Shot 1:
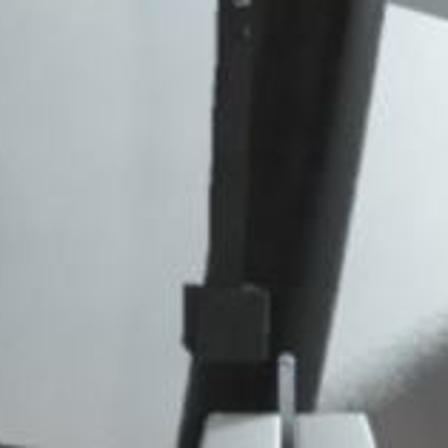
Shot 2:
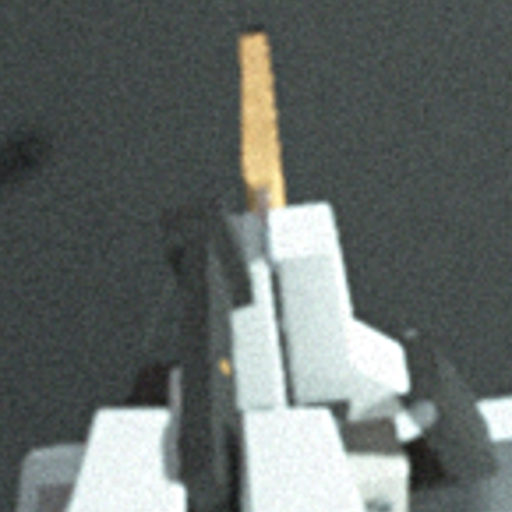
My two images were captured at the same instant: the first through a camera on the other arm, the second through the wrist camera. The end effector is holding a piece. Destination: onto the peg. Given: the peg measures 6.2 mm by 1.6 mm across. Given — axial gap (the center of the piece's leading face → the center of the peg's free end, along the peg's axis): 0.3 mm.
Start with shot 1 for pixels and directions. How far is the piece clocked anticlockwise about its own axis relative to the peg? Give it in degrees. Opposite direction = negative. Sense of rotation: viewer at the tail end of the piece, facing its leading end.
12
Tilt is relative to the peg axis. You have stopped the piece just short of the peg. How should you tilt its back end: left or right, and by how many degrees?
Left, 2°
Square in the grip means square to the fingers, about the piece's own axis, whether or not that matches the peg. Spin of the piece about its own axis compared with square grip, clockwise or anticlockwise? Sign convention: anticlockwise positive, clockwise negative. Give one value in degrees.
20
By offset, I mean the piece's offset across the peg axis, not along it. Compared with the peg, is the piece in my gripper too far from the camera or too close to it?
It's too far from the camera.
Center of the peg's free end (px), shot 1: [286, 358]
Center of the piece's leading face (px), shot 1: [222, 353]
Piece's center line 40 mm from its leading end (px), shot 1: [233, 25]
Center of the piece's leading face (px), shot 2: [207, 246]
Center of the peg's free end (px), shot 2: [267, 250]
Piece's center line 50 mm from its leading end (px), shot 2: [211, 454]
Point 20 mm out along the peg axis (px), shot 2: [271, 320]
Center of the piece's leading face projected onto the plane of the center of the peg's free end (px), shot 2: [207, 245]
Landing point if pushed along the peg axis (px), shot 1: [222, 356]
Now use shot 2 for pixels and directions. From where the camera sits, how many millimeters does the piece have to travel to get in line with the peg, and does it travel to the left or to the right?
8 mm, to the right
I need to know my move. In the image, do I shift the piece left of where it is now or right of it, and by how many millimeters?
Right of it, 8 mm
